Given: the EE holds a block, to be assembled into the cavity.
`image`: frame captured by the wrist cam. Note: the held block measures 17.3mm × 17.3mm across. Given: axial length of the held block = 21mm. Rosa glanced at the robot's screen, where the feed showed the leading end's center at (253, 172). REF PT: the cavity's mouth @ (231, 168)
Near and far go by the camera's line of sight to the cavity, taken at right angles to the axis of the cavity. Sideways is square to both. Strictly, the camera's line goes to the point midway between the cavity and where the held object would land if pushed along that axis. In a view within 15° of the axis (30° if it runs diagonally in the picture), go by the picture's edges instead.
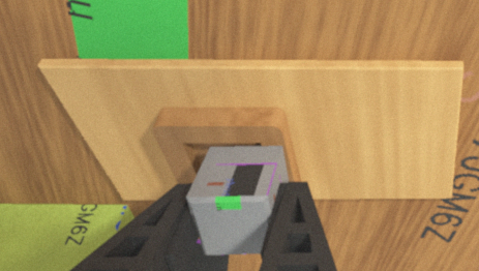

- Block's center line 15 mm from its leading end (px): (240, 211)
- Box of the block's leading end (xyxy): [215, 147, 288, 197]
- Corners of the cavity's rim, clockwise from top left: (182, 143), (260, 142), (275, 191), (203, 191)
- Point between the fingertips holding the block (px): (245, 194)
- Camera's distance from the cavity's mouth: 15.5 cm
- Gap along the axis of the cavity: 2.0 mm
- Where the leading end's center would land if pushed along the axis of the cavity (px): (254, 166)
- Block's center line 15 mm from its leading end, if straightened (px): (243, 221)

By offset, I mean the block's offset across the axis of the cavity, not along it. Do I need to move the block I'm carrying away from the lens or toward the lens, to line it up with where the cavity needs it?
I need to move it away from the lens.

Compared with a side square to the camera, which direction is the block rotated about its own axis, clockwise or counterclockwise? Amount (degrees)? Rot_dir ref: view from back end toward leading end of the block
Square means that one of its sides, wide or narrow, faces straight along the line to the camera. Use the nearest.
24 degrees counterclockwise

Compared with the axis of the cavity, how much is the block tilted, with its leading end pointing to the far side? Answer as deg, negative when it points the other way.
13

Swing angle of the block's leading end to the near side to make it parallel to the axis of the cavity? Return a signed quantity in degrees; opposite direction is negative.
13

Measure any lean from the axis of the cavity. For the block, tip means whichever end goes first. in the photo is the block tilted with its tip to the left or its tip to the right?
right

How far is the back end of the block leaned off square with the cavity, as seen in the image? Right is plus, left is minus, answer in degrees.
-4°

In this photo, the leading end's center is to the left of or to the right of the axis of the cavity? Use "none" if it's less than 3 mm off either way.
Right

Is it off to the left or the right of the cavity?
right
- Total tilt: 13 degrees
